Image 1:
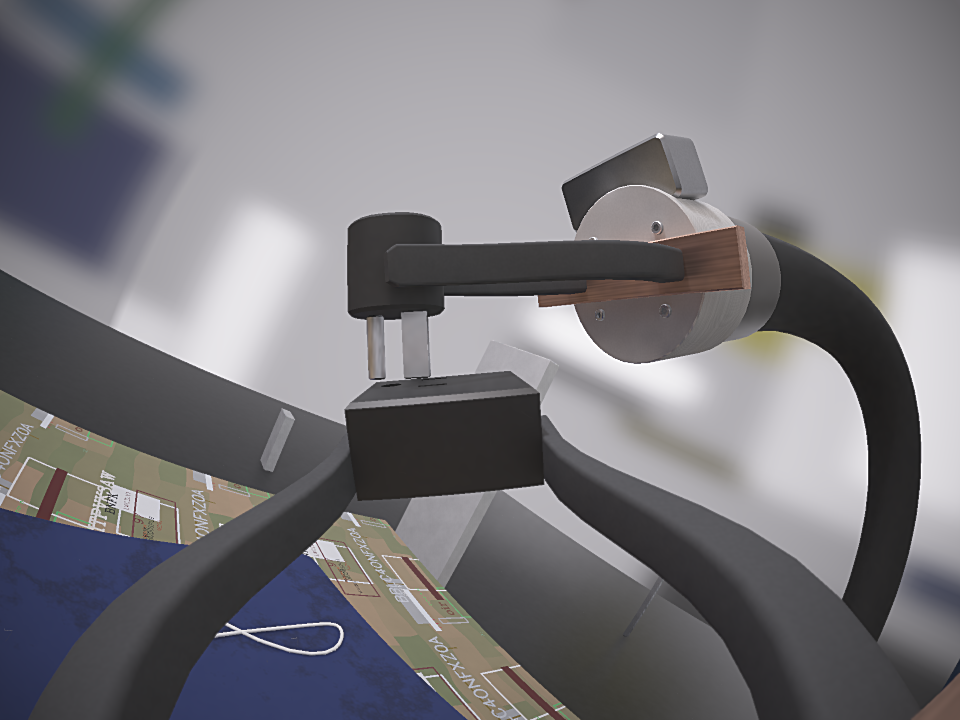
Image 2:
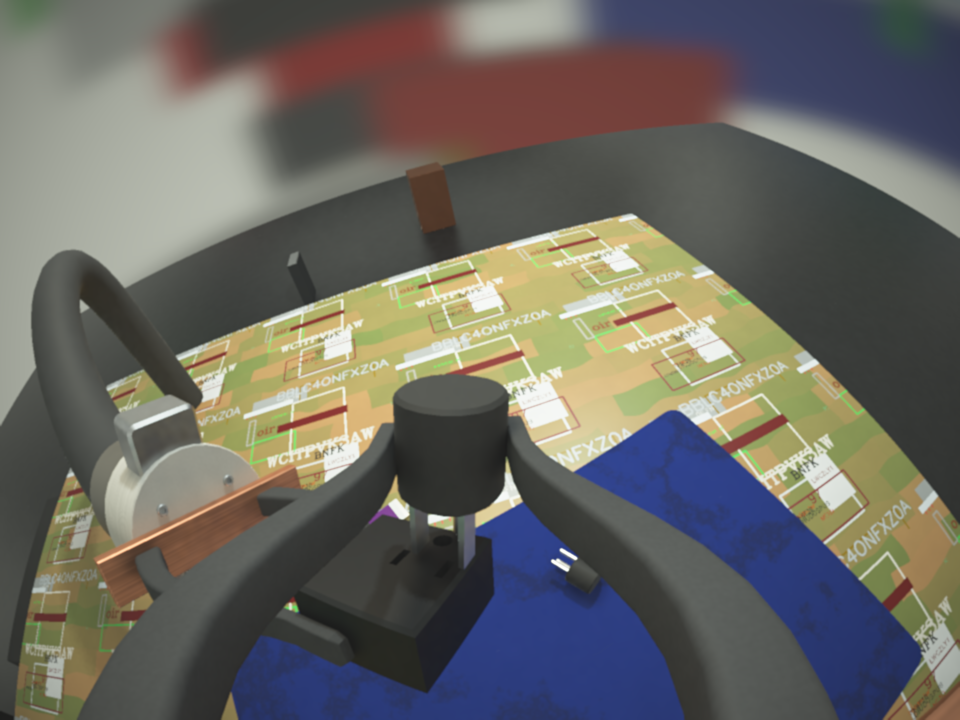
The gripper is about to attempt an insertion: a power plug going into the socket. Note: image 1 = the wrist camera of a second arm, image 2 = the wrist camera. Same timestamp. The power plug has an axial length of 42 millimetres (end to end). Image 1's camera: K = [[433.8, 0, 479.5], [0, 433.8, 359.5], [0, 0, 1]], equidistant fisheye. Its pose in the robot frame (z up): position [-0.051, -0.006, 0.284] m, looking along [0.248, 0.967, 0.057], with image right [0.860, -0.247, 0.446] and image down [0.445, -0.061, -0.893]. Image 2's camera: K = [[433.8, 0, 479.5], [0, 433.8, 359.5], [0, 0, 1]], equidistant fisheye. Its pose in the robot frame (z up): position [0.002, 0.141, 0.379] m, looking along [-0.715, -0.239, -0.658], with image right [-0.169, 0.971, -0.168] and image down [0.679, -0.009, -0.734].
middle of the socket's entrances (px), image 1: (413, 383)
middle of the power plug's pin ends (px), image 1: (399, 378)
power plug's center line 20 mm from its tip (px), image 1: (396, 304)
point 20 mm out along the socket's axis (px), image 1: (406, 305)
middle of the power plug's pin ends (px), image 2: (452, 543)
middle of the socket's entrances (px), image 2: (431, 552)
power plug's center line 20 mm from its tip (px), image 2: (451, 477)
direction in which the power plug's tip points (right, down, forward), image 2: [-0.02, 0.97, 0.25]
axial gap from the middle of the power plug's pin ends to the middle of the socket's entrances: 1.1 mm
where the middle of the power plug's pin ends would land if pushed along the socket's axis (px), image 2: (452, 547)
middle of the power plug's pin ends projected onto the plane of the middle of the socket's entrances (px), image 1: (399, 382)
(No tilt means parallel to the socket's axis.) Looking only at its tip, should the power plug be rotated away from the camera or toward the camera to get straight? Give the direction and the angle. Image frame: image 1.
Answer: Away from the camera, 5.3°
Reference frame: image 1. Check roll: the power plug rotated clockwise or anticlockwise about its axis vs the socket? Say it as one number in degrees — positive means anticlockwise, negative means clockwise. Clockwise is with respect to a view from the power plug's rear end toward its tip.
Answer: 0.7
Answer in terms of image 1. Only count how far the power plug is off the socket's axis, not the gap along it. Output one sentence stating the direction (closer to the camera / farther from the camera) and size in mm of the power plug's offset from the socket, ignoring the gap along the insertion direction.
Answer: The power plug is 4.3 mm farther from the camera.
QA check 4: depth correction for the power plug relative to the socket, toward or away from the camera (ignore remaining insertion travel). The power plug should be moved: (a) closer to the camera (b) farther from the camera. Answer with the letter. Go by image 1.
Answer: a
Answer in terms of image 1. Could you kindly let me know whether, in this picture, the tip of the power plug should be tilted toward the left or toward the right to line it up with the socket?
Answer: The tip should be tilted toward the right.
